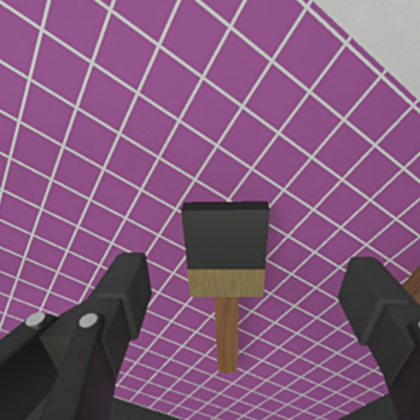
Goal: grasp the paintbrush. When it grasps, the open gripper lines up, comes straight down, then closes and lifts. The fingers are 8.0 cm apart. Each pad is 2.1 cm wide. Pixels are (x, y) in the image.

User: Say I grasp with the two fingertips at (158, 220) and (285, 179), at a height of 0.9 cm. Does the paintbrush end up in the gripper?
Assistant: No.
